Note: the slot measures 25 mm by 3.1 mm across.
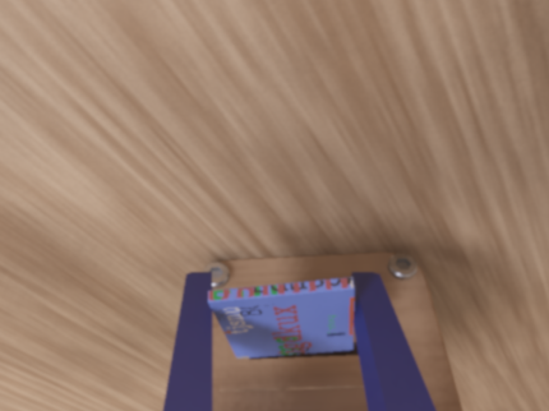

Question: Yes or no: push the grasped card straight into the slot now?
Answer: No. Tilt the grasped card's back end 5° right and 7° away from the camera, pivoting on its leading end. Move the grasped card 2.3 mm right and 4.0 mm away from the camera. Then guide it straight in.
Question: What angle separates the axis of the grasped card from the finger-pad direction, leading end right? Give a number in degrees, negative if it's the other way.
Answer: 11
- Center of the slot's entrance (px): [304, 350]
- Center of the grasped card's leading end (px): [293, 349]
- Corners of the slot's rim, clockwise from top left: [248, 346], [359, 341], [362, 355], [249, 359]
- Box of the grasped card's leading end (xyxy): [237, 340, 352, 359]
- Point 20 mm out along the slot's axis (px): [308, 308]
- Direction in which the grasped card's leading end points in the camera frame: [0.19, 0.54, 0.82]
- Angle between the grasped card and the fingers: 79°
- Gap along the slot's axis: 8.8 mm
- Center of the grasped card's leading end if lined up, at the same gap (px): [306, 333]
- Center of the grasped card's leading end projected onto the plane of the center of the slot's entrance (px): [292, 366]
